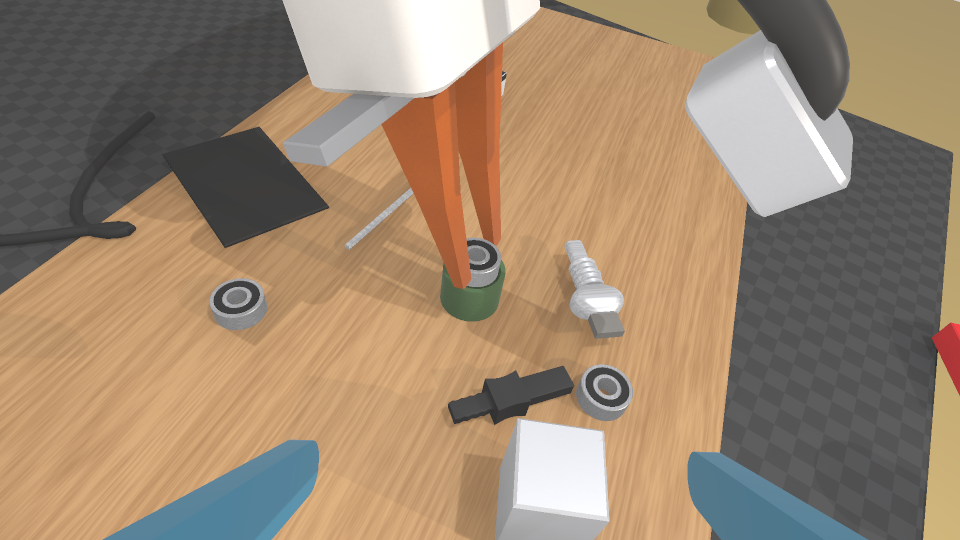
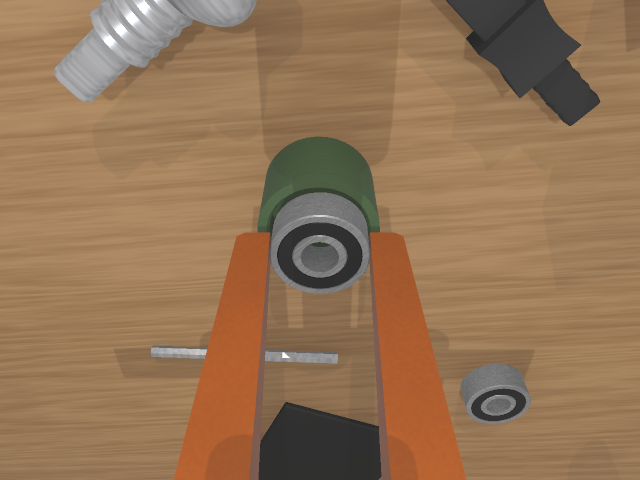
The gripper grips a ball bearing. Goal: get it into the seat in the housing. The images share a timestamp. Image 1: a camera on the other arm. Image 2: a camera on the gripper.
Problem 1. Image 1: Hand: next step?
It's lined up and straight, so slide it straight in.
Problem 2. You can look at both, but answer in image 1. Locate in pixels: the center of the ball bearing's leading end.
[474, 268]
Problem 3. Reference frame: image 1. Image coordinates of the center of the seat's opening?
[474, 268]
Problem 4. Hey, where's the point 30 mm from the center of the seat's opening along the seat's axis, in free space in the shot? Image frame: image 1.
[482, 218]
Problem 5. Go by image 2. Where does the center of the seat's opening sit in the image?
[318, 232]
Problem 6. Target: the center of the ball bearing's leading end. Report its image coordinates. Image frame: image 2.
[320, 232]
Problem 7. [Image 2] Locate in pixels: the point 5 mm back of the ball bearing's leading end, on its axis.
[320, 246]
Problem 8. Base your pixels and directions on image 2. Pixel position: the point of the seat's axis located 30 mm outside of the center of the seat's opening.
[317, 329]
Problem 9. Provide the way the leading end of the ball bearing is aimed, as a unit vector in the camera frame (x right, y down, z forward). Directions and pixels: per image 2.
[0.01, -0.60, 0.80]
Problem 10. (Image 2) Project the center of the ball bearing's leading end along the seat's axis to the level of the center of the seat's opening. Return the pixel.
[320, 232]
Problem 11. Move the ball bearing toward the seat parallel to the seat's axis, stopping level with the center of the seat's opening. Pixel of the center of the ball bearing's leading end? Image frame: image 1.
[474, 268]
